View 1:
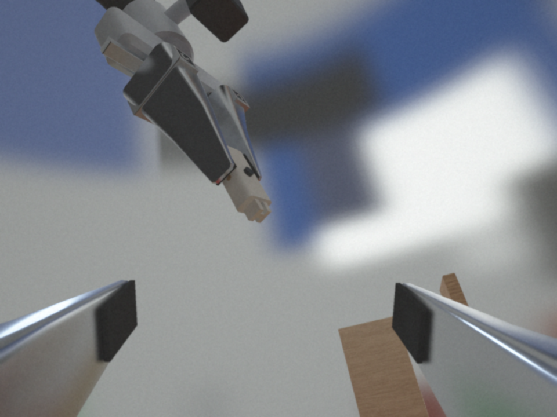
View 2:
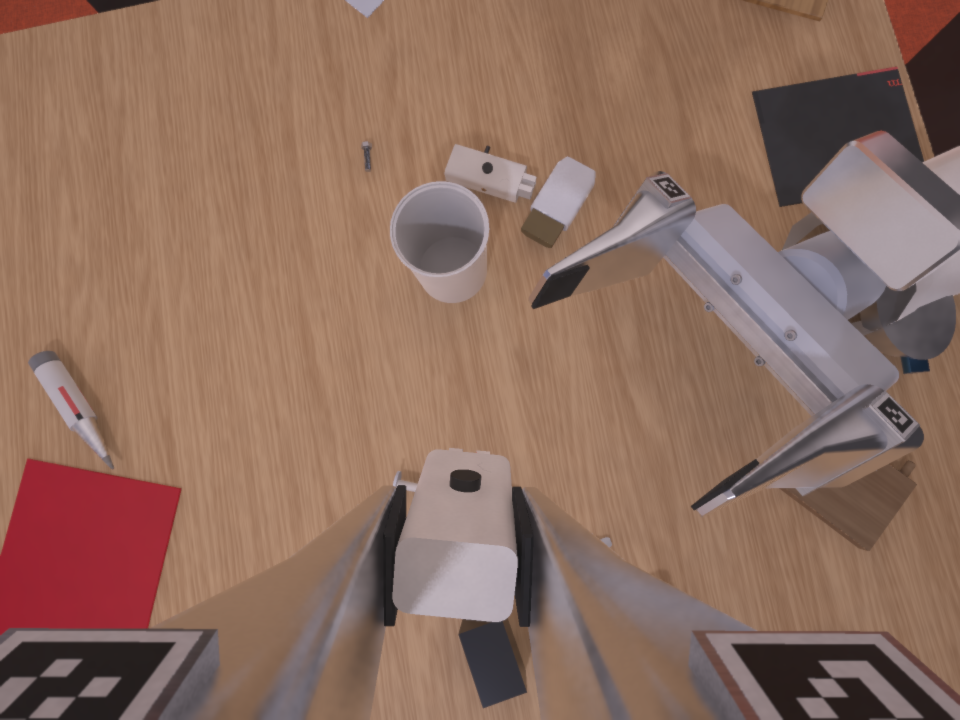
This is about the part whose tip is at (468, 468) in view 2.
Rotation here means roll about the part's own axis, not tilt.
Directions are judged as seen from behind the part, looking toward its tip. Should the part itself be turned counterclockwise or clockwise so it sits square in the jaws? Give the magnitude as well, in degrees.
4° counterclockwise
